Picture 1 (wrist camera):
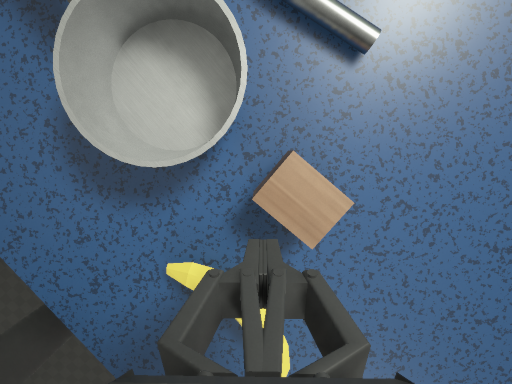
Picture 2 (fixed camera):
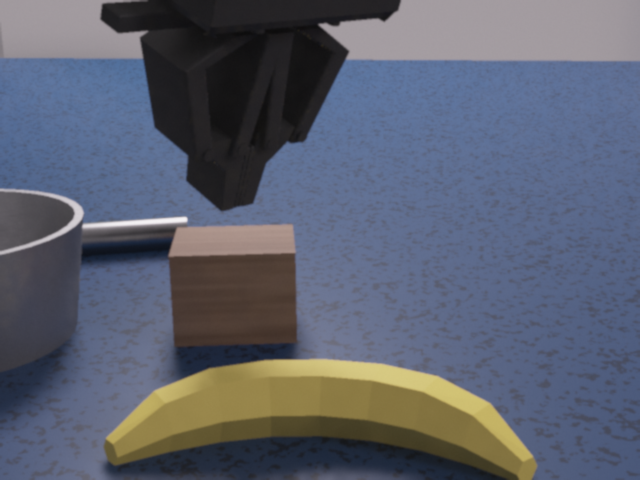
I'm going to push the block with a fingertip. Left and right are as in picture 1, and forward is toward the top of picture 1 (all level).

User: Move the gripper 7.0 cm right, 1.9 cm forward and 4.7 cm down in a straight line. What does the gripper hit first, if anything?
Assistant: The block
